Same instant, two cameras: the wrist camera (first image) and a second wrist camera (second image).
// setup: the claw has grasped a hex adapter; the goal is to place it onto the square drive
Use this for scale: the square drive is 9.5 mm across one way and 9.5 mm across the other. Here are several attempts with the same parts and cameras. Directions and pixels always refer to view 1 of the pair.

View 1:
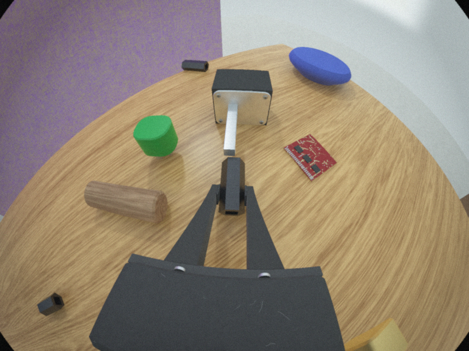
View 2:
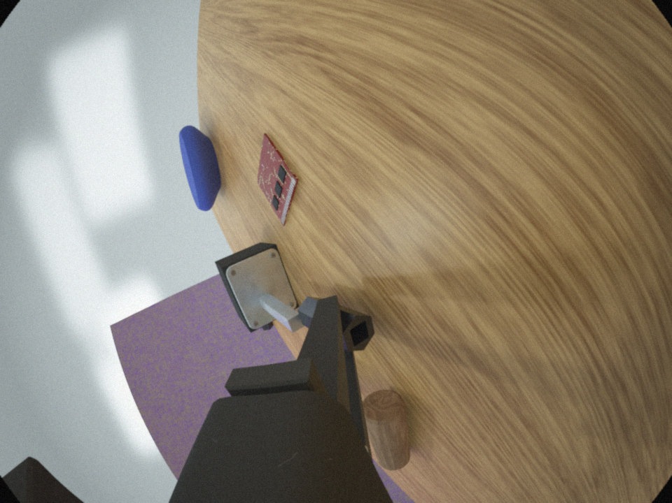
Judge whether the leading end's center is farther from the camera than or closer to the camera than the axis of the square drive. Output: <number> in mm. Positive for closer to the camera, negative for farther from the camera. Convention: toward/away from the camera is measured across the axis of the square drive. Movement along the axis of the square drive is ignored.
-11.0
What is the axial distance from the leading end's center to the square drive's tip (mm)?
2.4 mm

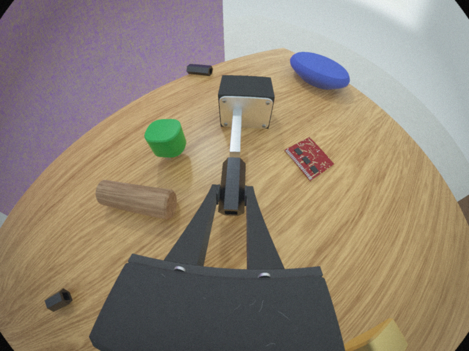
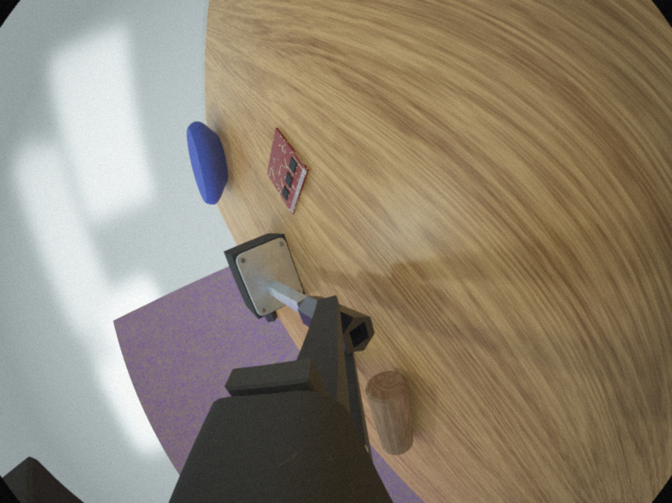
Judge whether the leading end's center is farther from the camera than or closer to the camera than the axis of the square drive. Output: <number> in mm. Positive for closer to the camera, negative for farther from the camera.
0.0
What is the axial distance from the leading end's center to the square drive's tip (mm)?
9.1 mm
